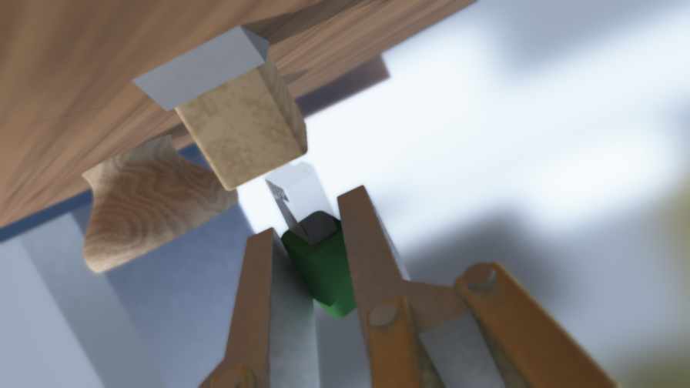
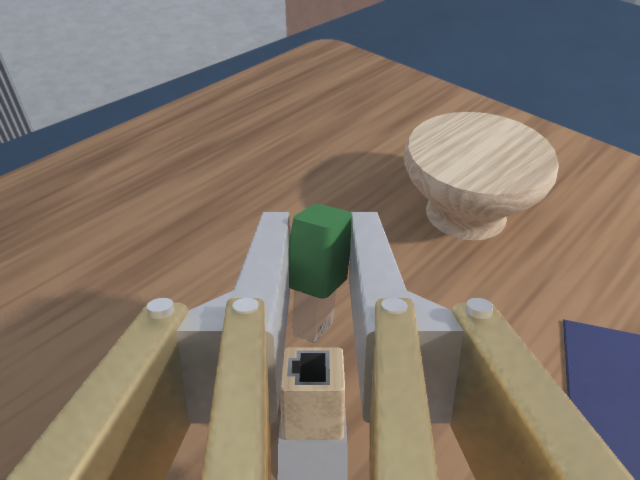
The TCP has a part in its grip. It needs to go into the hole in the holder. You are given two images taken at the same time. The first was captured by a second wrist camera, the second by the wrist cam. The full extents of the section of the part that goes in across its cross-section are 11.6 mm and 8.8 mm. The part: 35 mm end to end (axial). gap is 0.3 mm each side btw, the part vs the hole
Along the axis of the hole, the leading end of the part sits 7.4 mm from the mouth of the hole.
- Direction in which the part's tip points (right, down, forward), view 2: [-0.08, 0.91, 0.41]
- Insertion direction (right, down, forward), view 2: [0.00, 0.89, 0.45]
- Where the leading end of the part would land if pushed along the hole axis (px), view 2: (313, 351)
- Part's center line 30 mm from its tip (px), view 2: (321, 231)

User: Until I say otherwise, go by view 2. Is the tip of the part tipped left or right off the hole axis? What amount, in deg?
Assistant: Left, 4.6 degrees

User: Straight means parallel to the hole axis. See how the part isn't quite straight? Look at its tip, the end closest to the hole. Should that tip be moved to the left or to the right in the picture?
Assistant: Right
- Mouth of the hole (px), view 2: (312, 367)
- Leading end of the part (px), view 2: (313, 330)

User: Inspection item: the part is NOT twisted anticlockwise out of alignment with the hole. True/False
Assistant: True
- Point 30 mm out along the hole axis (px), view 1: (335, 271)
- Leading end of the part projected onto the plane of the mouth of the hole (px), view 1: (270, 145)
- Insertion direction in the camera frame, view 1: [-0.42, -0.81, -0.41]
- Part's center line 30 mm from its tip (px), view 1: (336, 280)

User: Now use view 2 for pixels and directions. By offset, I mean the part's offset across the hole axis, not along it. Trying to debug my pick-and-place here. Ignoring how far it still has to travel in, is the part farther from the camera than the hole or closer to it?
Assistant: Farther

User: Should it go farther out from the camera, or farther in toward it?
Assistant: Farther in toward the camera, 7 mm.
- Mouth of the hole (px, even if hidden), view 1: (269, 156)
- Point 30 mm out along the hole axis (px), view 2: (312, 272)
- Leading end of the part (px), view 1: (286, 174)

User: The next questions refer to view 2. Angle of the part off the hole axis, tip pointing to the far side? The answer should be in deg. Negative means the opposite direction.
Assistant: -2.8

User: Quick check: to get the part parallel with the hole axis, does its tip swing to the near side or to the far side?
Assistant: Far side
